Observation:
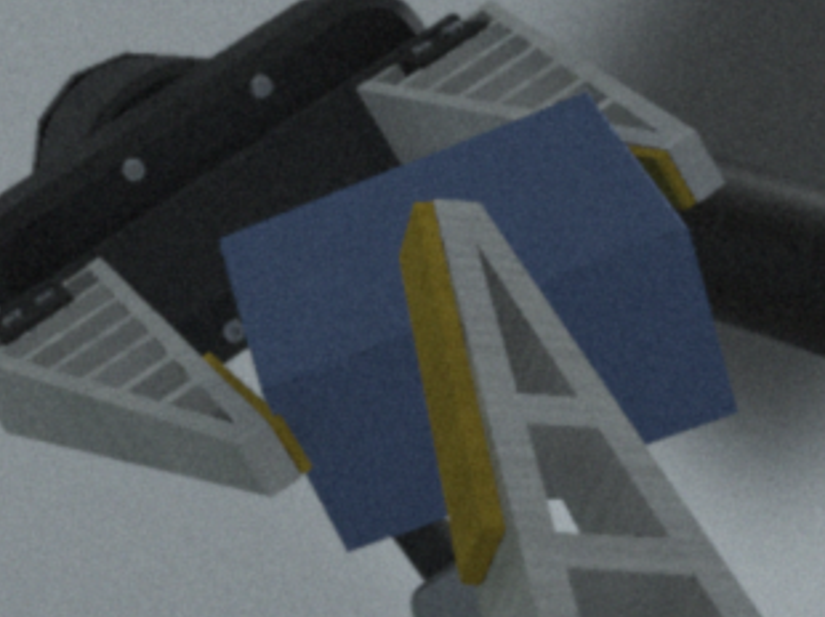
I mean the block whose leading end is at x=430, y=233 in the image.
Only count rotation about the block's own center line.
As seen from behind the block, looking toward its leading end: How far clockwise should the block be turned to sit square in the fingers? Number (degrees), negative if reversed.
18
